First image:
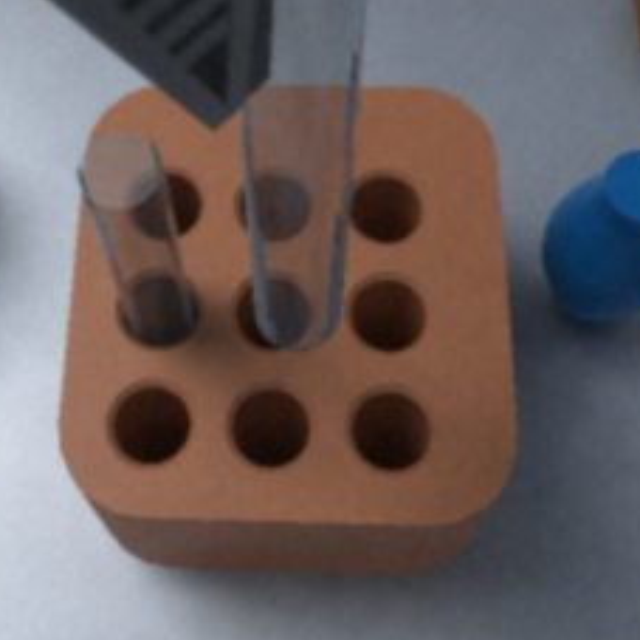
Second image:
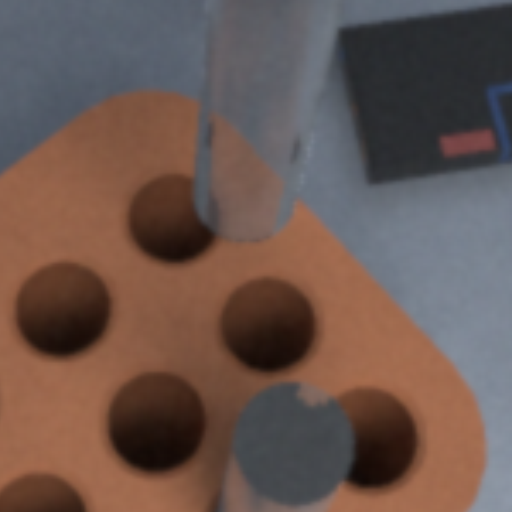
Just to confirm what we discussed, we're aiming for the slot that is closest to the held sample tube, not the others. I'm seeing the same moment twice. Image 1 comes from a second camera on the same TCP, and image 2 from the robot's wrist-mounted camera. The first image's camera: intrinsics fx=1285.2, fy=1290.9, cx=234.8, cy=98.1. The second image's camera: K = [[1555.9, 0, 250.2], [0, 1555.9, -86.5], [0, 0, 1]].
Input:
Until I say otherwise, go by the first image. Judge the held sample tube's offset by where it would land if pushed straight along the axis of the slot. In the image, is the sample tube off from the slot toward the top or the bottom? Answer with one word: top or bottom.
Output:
top
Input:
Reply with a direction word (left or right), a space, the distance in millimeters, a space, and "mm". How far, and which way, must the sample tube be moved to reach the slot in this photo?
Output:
left 3.7 mm
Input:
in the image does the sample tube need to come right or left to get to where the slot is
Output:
left
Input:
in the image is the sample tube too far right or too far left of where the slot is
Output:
too far right
